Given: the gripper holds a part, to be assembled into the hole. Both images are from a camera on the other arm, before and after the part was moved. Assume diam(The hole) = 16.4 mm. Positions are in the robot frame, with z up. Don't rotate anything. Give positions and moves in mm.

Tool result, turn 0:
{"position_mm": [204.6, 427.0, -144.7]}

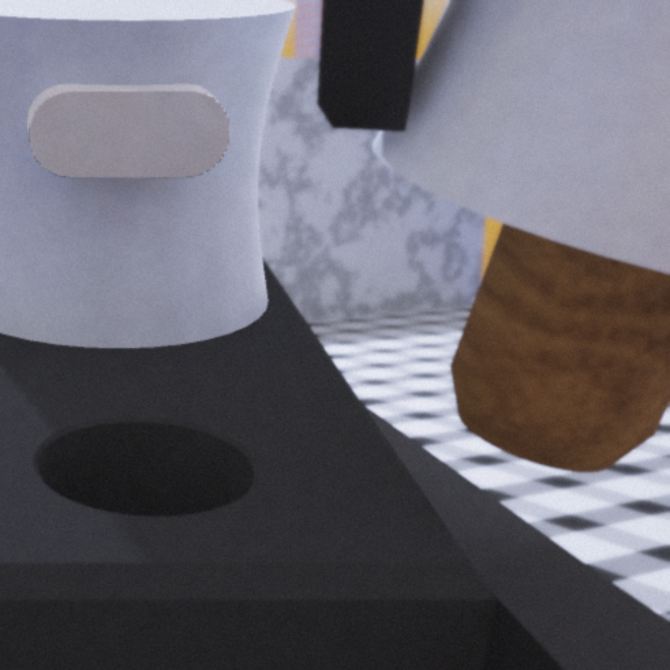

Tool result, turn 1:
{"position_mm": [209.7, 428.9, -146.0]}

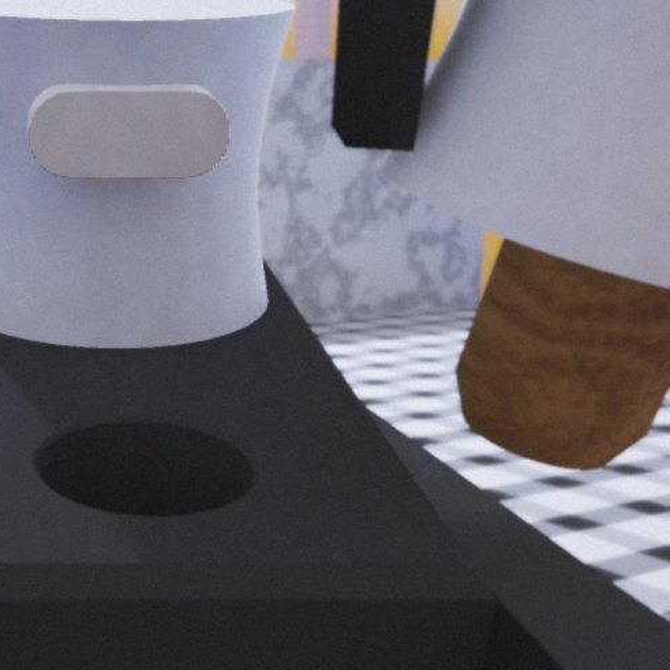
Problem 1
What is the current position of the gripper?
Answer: [209.7, 428.9, -146.0]
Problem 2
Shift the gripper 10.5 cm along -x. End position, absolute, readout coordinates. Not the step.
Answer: [104.7, 428.9, -146.0]
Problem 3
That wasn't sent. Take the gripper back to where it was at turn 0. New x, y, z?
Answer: [204.6, 427.0, -144.7]
